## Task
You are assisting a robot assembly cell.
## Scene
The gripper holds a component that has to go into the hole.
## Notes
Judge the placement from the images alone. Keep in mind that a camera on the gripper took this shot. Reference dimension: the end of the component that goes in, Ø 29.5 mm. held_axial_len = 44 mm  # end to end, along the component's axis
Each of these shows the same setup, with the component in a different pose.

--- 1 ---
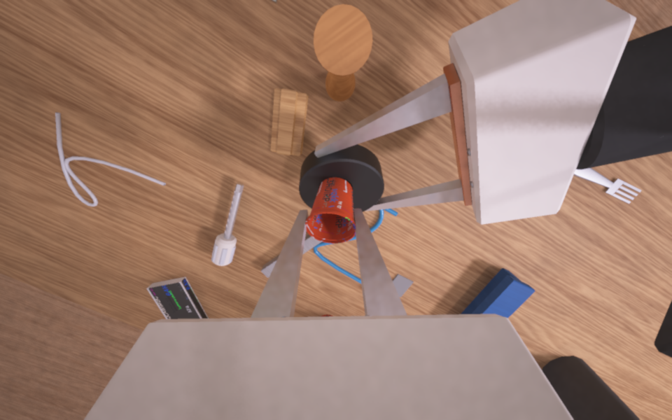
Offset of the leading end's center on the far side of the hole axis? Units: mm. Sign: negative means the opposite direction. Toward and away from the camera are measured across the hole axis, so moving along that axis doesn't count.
-2.0
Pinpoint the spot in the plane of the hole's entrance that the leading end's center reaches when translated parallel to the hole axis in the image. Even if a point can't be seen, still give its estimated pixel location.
(335, 188)
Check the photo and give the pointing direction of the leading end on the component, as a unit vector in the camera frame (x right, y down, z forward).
[0.10, -0.76, 0.64]

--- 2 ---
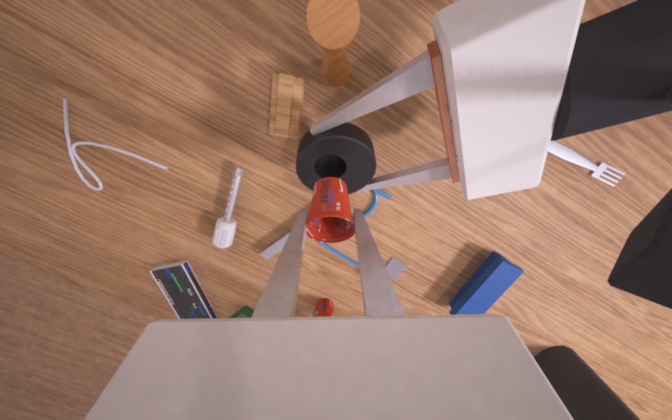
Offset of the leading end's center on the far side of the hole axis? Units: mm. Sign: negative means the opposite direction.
0.0
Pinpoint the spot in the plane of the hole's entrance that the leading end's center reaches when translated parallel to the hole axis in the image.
(330, 167)
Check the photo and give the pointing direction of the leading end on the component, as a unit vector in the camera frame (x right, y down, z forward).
[-0.01, -0.81, 0.59]

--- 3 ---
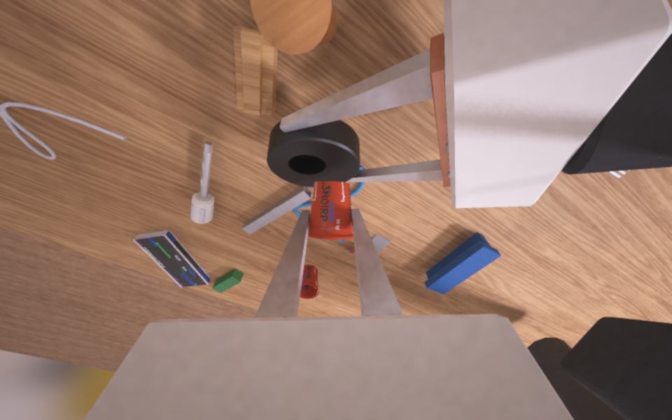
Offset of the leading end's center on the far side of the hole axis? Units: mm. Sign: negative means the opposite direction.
0.9
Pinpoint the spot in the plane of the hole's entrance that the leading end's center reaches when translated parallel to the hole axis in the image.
(332, 167)
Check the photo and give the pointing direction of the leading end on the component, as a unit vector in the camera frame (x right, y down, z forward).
[0.04, -1.00, -0.02]

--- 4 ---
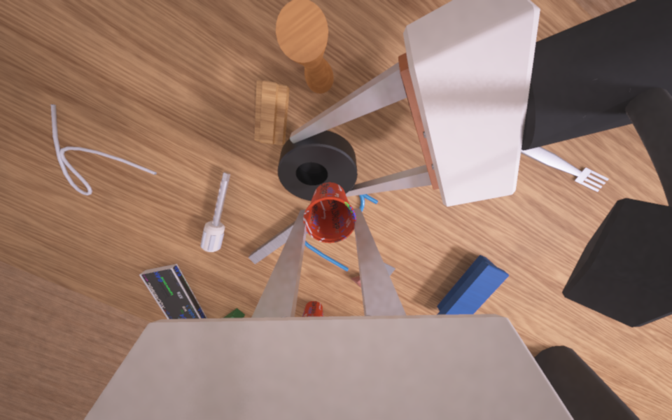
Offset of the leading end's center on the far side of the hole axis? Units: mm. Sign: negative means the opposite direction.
3.5
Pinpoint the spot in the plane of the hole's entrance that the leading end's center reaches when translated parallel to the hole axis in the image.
(329, 177)
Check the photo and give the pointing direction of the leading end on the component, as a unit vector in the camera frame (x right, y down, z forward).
[-0.01, -0.48, 0.88]

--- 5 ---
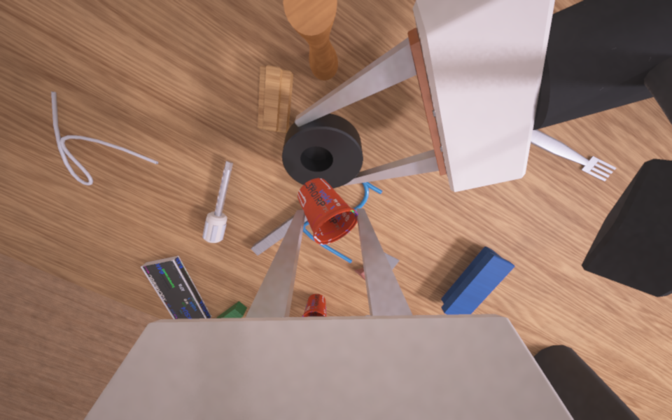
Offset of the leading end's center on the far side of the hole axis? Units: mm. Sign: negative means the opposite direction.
5.3
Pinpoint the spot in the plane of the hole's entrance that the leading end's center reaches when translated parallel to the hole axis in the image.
(314, 163)
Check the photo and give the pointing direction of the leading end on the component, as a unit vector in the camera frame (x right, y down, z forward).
[-0.48, -0.71, 0.51]

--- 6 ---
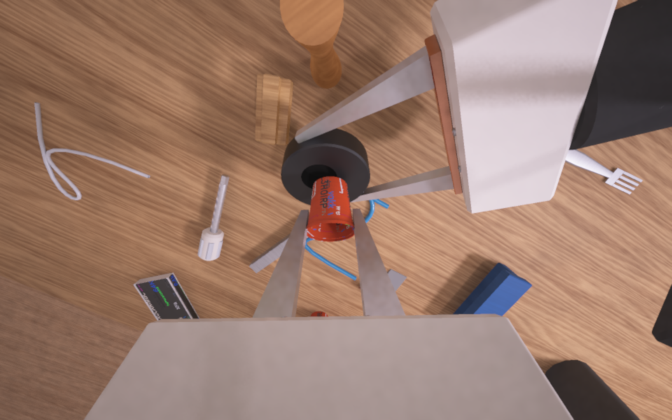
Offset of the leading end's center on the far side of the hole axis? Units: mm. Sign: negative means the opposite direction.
5.2
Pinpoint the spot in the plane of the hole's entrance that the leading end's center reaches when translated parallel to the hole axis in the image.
(330, 182)
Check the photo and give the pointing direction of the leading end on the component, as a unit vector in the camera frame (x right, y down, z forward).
[-0.01, -0.89, 0.46]

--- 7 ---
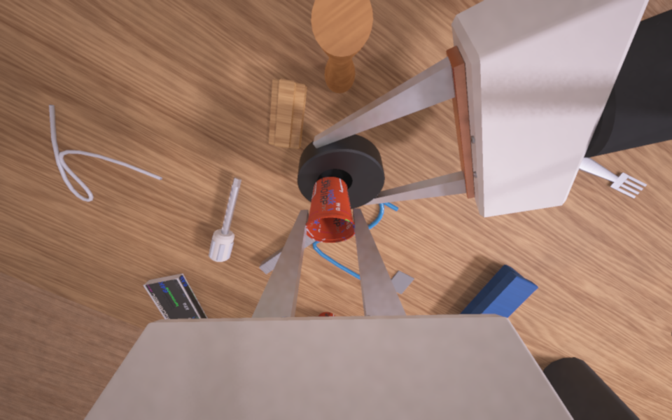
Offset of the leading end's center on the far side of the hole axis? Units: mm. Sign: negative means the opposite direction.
3.8
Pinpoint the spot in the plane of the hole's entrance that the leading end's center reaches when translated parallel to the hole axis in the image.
(330, 184)
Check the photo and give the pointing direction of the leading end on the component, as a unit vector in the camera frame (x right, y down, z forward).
[-0.01, -0.82, 0.57]

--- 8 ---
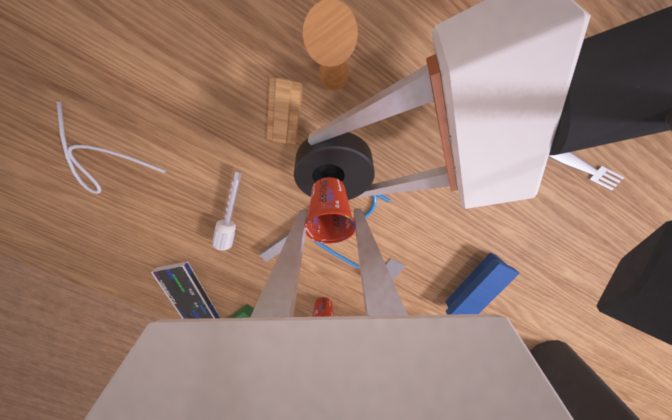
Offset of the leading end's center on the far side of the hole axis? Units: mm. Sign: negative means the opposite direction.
-3.7
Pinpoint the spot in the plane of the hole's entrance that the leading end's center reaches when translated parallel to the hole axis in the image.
(328, 173)
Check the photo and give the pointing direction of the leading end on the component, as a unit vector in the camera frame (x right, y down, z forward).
[-0.05, -0.77, 0.64]
